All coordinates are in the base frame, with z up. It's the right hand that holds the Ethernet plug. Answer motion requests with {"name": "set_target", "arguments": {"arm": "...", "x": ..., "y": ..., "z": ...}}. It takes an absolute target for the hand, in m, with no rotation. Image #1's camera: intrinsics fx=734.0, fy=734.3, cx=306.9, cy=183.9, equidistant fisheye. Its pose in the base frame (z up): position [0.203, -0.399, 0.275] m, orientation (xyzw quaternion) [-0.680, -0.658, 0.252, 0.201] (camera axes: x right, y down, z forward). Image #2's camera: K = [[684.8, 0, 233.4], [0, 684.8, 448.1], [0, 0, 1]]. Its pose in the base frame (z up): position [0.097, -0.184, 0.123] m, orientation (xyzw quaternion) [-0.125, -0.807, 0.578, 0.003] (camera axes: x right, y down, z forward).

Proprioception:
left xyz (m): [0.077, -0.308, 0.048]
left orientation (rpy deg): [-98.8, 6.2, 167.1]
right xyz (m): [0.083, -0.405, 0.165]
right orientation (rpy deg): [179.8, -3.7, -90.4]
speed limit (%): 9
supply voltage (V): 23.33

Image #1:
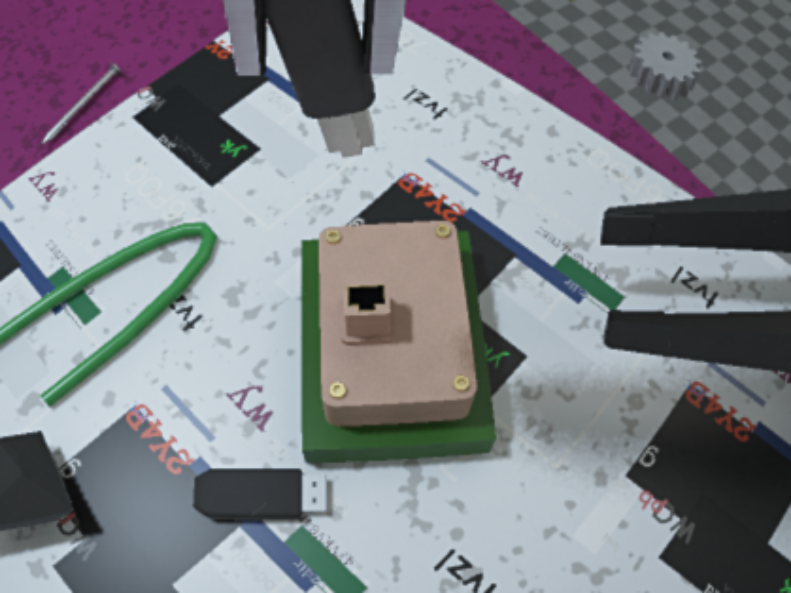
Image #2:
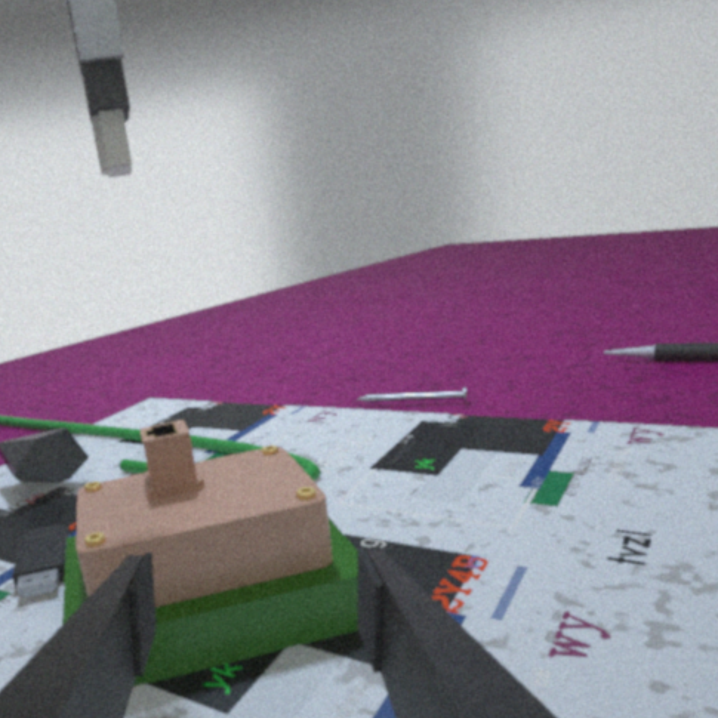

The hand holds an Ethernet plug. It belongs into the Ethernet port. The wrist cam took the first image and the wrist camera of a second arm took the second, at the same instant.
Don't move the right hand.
{"name": "set_target", "arguments": {"arm": "right", "x": 0.083, "y": -0.405, "z": 0.165}}
